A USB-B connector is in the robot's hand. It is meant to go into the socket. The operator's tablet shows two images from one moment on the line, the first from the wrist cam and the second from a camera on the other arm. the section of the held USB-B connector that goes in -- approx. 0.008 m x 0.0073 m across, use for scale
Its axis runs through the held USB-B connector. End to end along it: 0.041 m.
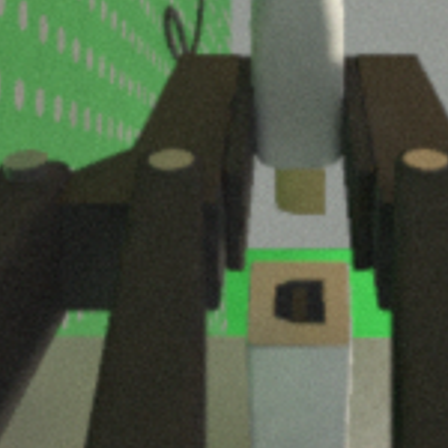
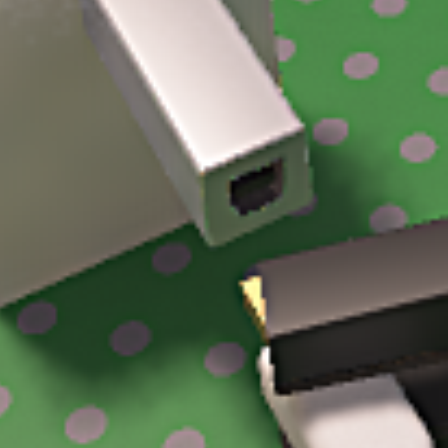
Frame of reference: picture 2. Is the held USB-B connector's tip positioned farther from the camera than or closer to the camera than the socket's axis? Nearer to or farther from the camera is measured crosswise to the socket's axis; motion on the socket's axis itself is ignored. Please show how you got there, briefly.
Picture 2: tip at (269, 287), socket at (257, 188)
Picture 1: tip at (300, 196), socket at (299, 301)
Let g be the gap along the axis, d the offset away from picture 2's camera, and s the offset to the right in picture 2
s ≈ -5.6 mm
In picture 2 it looks 11.9 mm out along the axis: 0.77 g + 0.64 d + 0.01 s = 11.9
In picture 1 it looks 0.1 mm across the axis (right is positive): -0.96 d + 0.27 s = 0.1
Solving: g = 16.9 mm, d = -1.7 mm
Answer: Closer

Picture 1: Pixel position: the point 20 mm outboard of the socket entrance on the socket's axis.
(299, 211)

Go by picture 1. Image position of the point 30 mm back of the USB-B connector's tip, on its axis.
(297, 36)

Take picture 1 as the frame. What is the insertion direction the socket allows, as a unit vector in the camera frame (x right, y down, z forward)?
[0.00, 0.81, 0.59]

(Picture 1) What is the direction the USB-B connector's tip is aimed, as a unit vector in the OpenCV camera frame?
[0.01, 0.81, 0.59]

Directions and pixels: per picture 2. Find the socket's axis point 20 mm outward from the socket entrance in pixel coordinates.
(317, 285)

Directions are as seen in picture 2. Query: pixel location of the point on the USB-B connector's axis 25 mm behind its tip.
(350, 424)

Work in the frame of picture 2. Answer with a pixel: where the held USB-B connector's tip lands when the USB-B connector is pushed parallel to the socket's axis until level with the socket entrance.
(220, 204)

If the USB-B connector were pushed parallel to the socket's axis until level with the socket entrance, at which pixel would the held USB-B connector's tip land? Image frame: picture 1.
(300, 272)

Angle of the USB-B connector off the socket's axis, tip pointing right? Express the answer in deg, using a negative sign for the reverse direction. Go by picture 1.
1

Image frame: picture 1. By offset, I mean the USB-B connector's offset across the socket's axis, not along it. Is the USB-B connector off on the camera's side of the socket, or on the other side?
the other side
